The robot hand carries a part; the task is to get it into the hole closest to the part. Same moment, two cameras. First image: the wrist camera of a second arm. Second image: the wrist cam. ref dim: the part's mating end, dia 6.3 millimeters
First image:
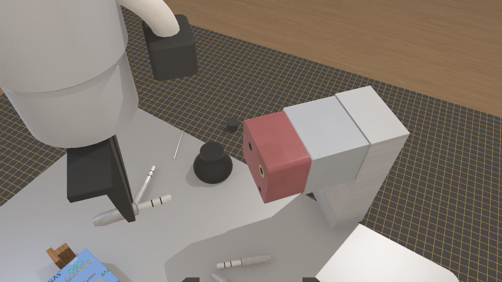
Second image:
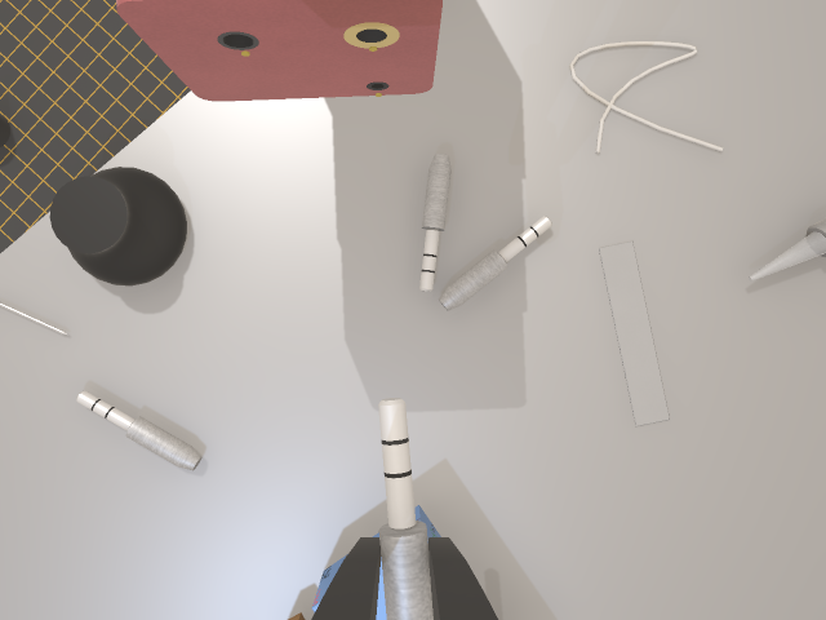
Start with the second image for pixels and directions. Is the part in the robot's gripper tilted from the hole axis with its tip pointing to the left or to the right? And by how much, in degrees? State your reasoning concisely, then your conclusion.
Tip at (391, 399)
30 mm back along its center line: (402, 528)
If it were straight, that would be at (396, 528)
The difference has a component of 6.3 px to the right
At about 4.31 px/mm, that's 6.3 / 4.31 = 1.5 mm
Its rear end leans asin(1.5 / 30) = 3° that way, so its tip points to the left
Answer: 3° left
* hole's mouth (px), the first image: (261, 170)
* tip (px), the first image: (171, 197)
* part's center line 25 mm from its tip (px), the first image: (143, 206)
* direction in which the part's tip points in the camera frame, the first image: [0.92, -0.27, 0.27]
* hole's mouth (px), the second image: (371, 35)
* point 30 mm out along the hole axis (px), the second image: (376, 164)
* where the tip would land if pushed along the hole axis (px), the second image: (377, 35)
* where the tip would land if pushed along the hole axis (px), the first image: (262, 172)

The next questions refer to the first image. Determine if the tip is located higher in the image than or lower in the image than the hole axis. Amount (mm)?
1.1 mm lower

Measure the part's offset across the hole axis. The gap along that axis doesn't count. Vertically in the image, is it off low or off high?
Low

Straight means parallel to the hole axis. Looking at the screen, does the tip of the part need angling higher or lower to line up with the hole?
Lower

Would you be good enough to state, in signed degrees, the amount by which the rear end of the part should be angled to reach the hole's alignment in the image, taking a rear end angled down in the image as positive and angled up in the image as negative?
-2°
